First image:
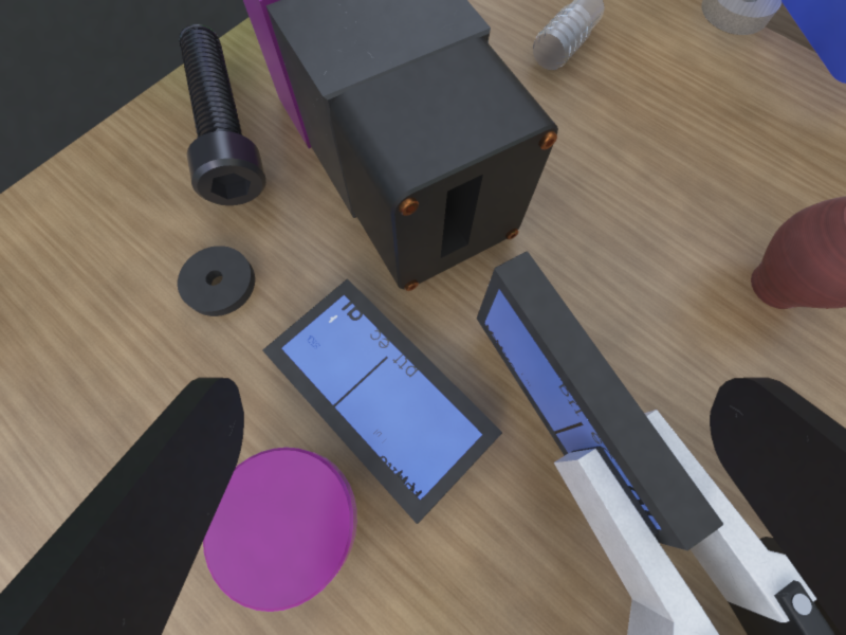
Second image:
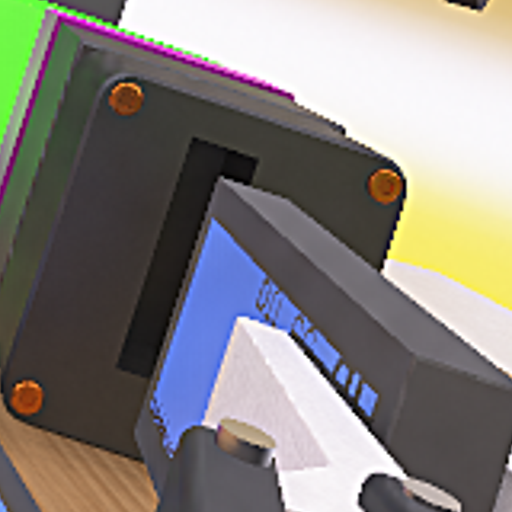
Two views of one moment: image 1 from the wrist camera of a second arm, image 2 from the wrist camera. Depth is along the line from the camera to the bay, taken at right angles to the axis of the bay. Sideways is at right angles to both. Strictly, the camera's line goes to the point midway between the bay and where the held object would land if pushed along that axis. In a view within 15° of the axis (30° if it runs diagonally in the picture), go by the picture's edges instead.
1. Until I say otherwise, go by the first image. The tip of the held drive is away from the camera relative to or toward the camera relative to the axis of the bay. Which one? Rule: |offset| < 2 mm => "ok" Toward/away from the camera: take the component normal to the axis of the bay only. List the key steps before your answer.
The first image: tip at (498, 288), bay at (459, 221)
The second image: tip at (210, 315), bay at (187, 263)
Let g be the gap along the axis, d the offset away from the first image's camera, and s the offset to the right in the first image
s ≈ -1.8 mm
In the first image it looks 26.9 mm out along the axis: 0.91 g + 0.42 d = 26.9
In the second image it looks 8.8 mm out along the axis: 0.31 g + 0.8 d + 0.52 s = 8.8
Solving: g = 29.2 mm, d = 0.9 mm
Answer: ok
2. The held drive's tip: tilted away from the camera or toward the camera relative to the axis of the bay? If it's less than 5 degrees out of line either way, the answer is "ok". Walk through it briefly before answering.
If it were straight, the held drive would be seen about 75° from end-on
It's seen about 75° from end-on
Its rear end leans 75 - 75 = 0°
Answer: ok
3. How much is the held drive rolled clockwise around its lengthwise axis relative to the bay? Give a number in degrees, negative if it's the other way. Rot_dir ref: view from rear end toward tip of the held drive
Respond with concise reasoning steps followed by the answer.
Across its tip, its midline runs from (483, 296) to (512, 280)
Matched to the bay, that would run from (483, 296) to (512, 280)
So it's rolled about 0°
Answer: 0
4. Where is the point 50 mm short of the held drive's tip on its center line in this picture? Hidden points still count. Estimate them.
(582, 413)
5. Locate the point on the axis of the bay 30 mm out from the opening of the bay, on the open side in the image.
(503, 286)
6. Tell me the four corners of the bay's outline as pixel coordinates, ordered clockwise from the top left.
(447, 191), (483, 174), (468, 244), (440, 258)
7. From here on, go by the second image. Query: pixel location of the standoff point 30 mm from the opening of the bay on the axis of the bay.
(222, 311)
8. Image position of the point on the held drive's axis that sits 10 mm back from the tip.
(223, 334)
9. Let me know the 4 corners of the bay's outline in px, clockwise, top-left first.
(192, 136), (259, 159), (182, 390), (115, 368)
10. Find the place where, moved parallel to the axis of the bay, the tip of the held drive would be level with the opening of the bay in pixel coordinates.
(178, 268)
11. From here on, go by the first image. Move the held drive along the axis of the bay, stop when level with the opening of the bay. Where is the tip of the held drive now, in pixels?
(455, 225)
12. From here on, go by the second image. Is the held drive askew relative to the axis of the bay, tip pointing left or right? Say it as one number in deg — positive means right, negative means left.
0
